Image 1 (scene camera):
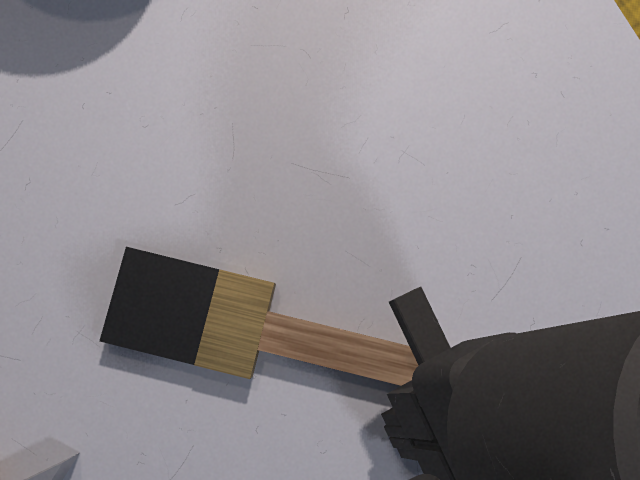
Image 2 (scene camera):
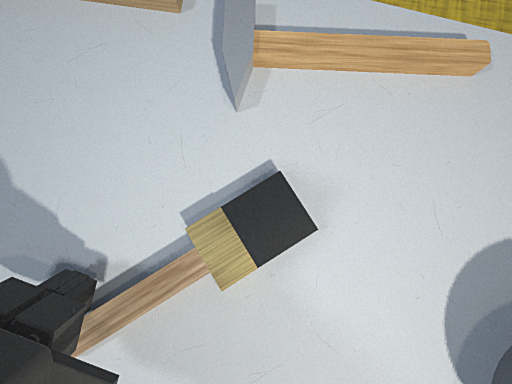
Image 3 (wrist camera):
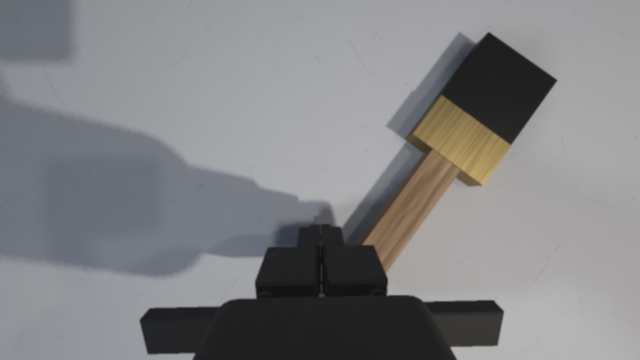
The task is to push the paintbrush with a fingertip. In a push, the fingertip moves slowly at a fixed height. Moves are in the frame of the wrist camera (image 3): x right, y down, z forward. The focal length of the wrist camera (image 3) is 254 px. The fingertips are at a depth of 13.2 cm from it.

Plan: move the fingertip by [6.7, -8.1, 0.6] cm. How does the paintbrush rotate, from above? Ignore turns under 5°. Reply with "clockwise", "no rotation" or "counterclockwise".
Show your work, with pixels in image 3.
The push goes from [320, 245] to [444, 93].
In image 3, it goes mostly up.
The center of mass is at [441, 161].
The push's line passes left of the center of mass.
Pushing up, left of the center of mass, turns it clockwise.
Answer: clockwise

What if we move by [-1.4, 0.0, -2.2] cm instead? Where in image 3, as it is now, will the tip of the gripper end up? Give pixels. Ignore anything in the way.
[288, 258]
